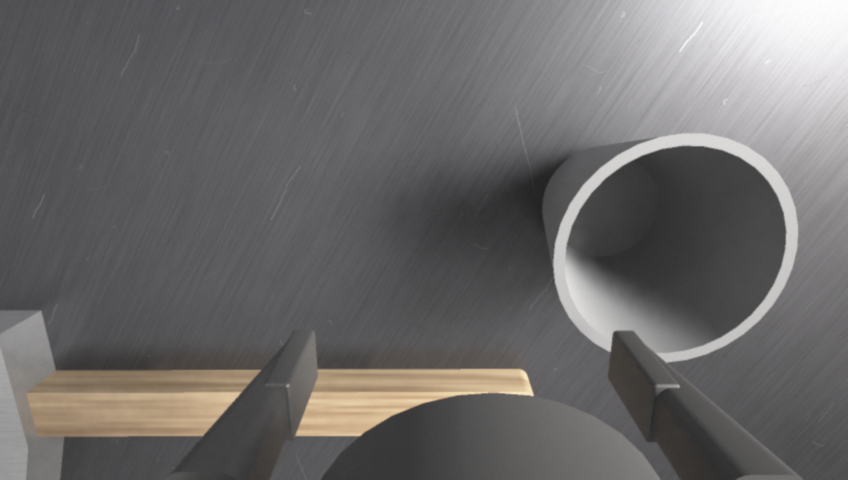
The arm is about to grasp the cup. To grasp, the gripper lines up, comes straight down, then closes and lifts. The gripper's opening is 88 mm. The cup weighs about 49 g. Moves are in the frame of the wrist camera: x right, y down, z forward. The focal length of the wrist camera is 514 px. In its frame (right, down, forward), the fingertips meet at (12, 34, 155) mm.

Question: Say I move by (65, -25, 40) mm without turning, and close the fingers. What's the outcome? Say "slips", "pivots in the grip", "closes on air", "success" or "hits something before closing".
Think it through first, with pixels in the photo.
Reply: Open fingertips: (510, 265) and (743, 265)
Their height above the table: 37 mm
Way in: clear.
The fingers overlap it by 33 mm from their tips.
Width at the pads: 70 mm
Once gripped, the pads press on it about 15° from head-on.
Weight: about 49 g
Center of mass: (629, 224), 15 mm horizontally from the middle of where it's gripped
The pads can hold that.
Answer: success

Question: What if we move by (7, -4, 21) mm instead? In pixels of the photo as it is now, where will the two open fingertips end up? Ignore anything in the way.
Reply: (350, 328) and (608, 328)

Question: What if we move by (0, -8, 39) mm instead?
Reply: (338, 311) and (571, 311)

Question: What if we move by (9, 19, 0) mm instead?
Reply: (346, 417) and (639, 418)

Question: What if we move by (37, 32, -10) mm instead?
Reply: (440, 474) and (753, 475)

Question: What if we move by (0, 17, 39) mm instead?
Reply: (338, 377) and (572, 377)

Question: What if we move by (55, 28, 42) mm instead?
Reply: (481, 402) and (713, 403)

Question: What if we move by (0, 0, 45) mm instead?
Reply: (340, 328) and (567, 328)

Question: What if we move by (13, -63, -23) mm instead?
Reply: (348, 127) and (692, 127)
